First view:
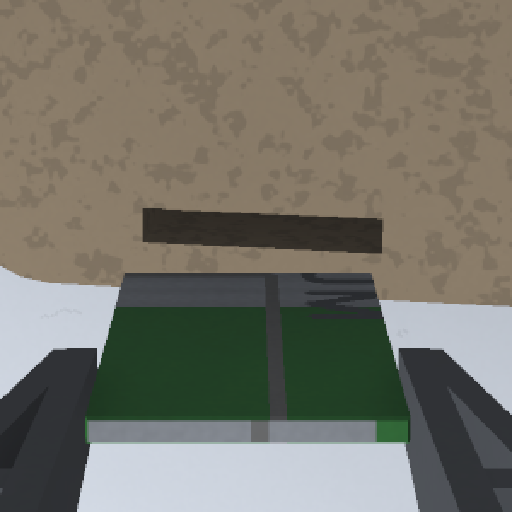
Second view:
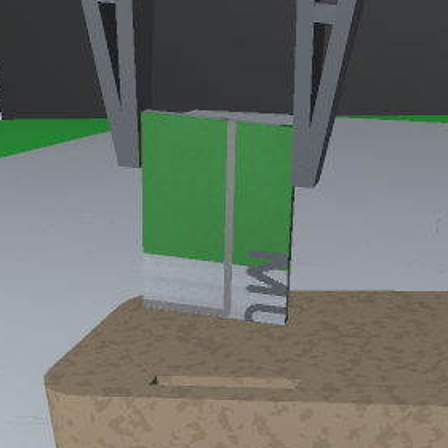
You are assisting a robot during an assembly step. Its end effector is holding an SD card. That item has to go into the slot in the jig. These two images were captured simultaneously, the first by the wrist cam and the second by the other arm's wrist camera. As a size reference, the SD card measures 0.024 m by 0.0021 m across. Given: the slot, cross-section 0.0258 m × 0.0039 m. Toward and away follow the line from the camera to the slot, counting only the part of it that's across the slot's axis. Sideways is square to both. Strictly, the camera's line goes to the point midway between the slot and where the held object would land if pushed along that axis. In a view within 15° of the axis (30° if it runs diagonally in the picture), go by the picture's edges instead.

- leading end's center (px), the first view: (247, 282)
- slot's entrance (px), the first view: (261, 230)
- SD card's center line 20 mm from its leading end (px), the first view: (247, 365)
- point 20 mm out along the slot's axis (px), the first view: (235, 294)
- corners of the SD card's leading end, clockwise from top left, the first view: (124, 272), (371, 272), (370, 292), (125, 292)
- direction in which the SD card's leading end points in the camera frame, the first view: [0.00, -0.21, 0.98]
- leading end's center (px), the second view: (215, 314)
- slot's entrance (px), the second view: (223, 381)
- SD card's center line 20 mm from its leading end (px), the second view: (217, 196)
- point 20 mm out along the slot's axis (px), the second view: (211, 270)
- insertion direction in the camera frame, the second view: [0.05, 0.91, 0.41]
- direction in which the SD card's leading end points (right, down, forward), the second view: [-0.07, 0.90, 0.43]
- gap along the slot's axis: 13 mm
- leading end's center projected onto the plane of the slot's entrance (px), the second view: (223, 385)
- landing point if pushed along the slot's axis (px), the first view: (263, 242)
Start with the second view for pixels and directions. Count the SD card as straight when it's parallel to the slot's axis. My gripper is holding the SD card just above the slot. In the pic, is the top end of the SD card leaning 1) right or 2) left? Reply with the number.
1
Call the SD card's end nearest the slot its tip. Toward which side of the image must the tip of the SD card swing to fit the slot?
Right
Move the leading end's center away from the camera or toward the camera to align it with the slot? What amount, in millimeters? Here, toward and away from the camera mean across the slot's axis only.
away, 1 mm
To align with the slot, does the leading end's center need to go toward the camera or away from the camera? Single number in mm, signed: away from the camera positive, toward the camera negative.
1
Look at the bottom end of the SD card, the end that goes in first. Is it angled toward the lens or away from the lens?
away
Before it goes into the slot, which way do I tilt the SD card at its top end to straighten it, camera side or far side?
Far side
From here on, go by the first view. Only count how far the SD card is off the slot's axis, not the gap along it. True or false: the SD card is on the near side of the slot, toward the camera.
False
